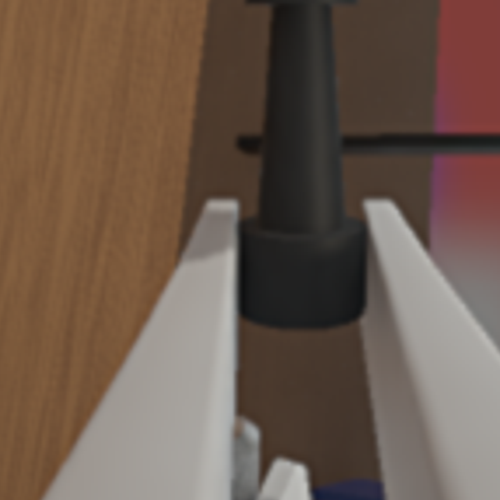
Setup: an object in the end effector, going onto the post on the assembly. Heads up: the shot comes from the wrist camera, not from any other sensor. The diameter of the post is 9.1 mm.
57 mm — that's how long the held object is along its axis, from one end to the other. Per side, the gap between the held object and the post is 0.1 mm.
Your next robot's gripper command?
Swing the object's tail end 19° towards the camera, pivoting on its leading end. Move the object 9.8 mm left. Then push it straight on.
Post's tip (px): [225, 427]
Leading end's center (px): [300, 310]
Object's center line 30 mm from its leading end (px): [301, 75]
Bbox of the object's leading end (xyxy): [236, 292, 365, 331]
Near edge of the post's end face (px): [224, 441]
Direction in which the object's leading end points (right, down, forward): [0.00, 0.99, 0.11]
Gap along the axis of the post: 19.1 mm
